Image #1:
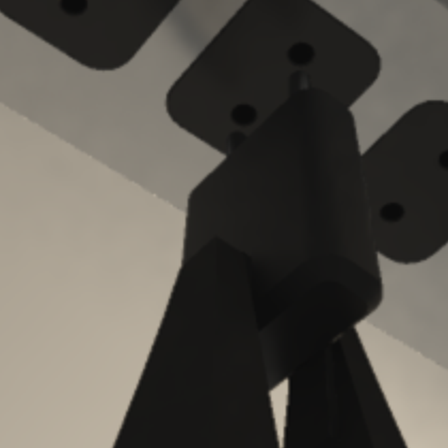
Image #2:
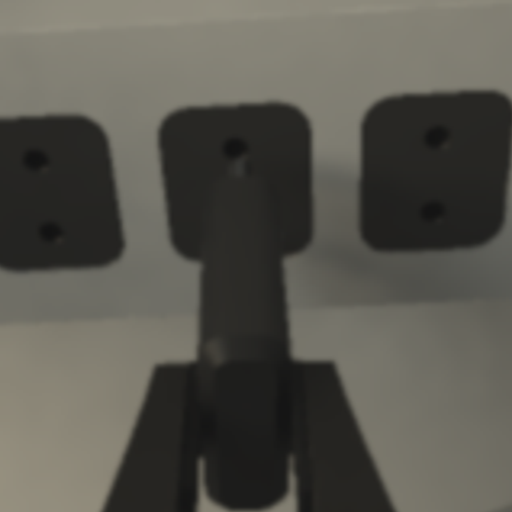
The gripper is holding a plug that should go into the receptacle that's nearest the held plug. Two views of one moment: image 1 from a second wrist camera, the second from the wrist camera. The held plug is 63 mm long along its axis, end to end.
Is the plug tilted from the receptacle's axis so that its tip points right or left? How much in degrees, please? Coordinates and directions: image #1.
0 deg
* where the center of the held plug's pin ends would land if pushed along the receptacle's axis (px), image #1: (267, 87)
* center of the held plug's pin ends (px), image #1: (267, 109)
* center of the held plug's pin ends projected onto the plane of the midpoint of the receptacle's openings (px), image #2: (240, 183)
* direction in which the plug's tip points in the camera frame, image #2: [0.00, -0.51, 0.86]
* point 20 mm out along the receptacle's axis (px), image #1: (273, 141)
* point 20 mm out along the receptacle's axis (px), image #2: (238, 241)
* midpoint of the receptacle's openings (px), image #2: (238, 187)
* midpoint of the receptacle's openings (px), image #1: (271, 85)
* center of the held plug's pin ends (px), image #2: (240, 204)

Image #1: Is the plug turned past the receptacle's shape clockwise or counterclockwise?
clockwise

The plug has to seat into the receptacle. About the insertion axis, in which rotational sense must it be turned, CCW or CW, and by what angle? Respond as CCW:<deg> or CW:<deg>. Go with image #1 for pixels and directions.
CCW:2
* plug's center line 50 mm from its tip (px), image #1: (271, 288)
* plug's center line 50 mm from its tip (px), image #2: (244, 377)
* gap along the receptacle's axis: 0.008 m
